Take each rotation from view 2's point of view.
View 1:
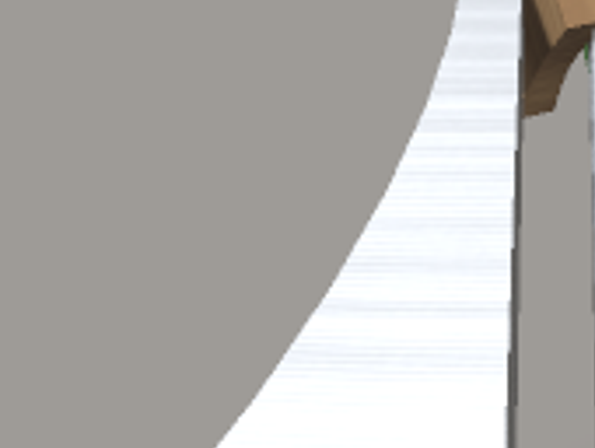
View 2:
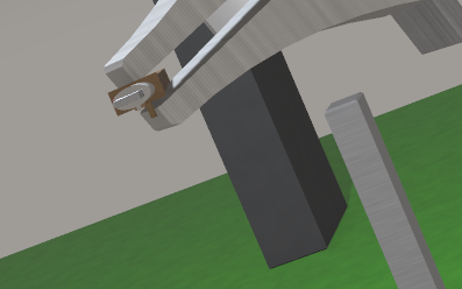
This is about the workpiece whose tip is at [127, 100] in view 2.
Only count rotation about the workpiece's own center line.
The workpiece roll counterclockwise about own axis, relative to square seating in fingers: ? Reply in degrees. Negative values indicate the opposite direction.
-16
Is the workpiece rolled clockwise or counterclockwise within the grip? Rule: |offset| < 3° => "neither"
clockwise
